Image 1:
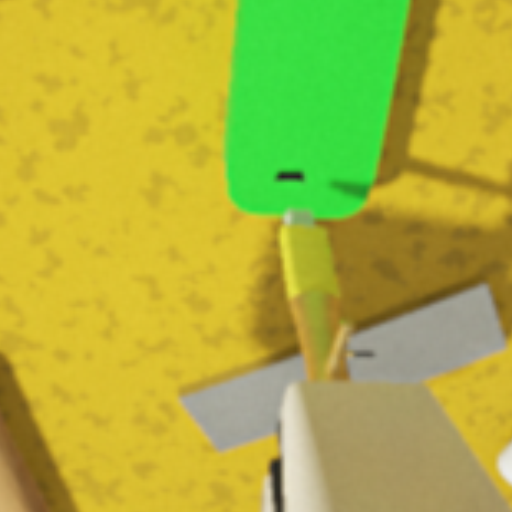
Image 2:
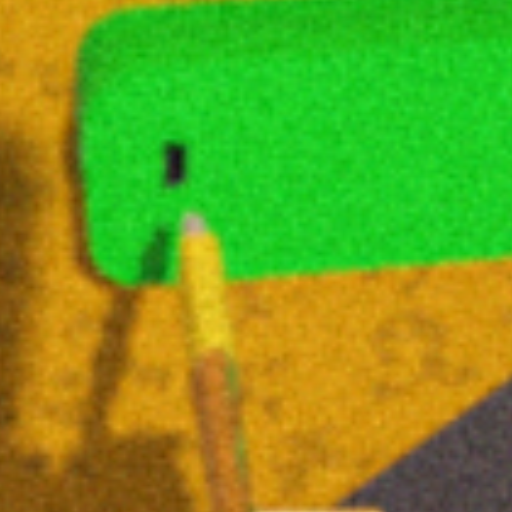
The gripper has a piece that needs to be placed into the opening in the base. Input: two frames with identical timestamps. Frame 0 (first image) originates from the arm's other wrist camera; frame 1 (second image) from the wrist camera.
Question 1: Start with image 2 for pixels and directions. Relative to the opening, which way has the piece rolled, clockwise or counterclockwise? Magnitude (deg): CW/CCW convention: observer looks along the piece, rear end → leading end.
Unclear from this view: somewhere between 9 deg clockwise and 19 deg counterclockwise. A closer look or another angle would help.
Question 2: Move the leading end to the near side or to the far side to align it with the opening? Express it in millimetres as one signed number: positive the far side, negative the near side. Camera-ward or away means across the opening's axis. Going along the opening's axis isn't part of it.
-0.1
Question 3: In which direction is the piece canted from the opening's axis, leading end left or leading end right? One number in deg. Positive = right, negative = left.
3
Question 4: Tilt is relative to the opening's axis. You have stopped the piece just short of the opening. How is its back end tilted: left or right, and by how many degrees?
Left, 3°
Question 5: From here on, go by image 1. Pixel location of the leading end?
(299,213)
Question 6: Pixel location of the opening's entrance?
(290,175)
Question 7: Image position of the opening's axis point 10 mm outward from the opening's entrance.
(297,210)
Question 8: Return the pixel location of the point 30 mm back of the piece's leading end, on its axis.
(325,357)
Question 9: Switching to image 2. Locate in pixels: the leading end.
(191,233)
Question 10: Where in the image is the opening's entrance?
(175,164)
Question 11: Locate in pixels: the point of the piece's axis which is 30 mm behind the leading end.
(228,480)
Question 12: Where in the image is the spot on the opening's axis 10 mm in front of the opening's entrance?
(190,226)
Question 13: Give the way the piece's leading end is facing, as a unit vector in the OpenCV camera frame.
[0.01, -0.58, 0.81]
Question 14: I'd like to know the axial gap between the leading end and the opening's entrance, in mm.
10.8 mm
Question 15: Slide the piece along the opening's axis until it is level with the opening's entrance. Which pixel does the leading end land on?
(175,165)
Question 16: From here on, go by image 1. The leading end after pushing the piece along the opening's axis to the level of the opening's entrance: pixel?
(291,176)
